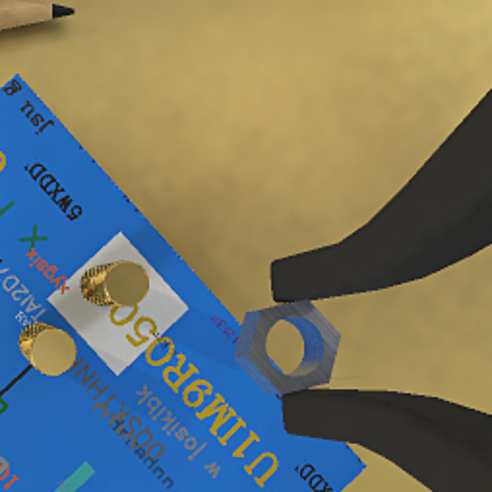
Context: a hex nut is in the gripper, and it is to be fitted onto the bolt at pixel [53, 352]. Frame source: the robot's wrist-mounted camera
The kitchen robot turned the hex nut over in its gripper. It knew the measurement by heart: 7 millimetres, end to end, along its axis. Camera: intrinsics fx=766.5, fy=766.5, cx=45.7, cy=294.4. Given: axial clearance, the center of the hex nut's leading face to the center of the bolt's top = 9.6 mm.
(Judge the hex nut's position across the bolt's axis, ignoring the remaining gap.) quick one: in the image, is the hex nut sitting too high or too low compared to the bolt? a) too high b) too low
a

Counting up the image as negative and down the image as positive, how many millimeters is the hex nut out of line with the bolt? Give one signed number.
-1.2 mm

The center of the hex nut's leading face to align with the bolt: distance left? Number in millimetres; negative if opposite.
34.2

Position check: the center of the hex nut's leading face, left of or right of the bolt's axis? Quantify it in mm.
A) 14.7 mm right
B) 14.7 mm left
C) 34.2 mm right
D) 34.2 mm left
C
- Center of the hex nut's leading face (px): (277, 347)
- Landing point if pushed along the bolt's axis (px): (254, 343)
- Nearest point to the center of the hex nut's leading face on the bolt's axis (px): (60, 357)
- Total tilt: 5°
